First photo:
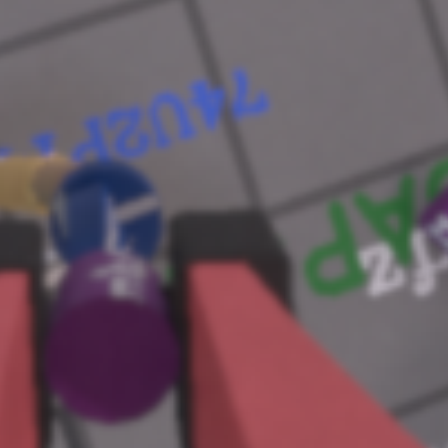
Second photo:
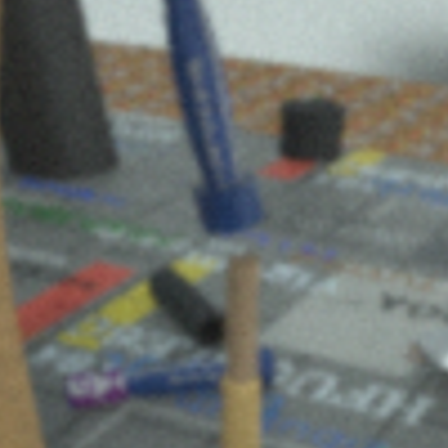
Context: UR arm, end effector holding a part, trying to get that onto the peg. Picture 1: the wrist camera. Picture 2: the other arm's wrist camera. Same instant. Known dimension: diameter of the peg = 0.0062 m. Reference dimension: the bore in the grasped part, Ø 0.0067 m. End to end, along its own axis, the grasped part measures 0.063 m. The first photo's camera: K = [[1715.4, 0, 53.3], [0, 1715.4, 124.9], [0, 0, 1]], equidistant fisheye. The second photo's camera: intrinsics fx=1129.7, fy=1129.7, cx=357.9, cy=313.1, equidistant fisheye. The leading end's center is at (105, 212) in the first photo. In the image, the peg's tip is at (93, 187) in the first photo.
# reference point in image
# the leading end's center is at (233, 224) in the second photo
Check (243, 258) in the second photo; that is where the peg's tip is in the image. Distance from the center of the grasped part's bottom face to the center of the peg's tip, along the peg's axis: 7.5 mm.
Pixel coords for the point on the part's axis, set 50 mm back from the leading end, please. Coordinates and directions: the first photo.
(110, 319)
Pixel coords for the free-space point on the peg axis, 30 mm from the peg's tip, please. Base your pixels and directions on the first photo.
(152, 190)
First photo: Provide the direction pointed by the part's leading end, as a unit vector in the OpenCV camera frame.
[0.02, -0.12, 0.99]
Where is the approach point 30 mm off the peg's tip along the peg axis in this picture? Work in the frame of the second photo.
(247, 106)
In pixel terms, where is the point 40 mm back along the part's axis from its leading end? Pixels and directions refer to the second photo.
(186, 17)
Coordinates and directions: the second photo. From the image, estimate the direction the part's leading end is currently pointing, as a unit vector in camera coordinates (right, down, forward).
[0.18, 0.90, 0.39]
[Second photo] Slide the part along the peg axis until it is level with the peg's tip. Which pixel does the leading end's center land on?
(232, 261)
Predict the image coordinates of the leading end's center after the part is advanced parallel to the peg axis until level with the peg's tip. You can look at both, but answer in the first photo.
(92, 210)
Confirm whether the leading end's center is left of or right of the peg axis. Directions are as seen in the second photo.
left
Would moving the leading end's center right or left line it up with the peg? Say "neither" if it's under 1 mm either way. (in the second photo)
right
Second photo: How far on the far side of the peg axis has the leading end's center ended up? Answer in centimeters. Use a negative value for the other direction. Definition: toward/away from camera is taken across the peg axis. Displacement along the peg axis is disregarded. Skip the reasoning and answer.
-0.18
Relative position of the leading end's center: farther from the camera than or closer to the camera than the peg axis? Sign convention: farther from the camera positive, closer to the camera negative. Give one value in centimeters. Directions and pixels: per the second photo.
-0.18
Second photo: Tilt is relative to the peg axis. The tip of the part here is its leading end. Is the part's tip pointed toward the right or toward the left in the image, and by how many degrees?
Toward the right, 14°
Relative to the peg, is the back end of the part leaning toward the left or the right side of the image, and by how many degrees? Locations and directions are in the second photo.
Toward the left side, 14 degrees
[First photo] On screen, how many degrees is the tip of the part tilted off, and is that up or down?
9°, up
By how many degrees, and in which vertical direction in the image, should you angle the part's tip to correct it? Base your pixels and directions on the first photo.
9° down
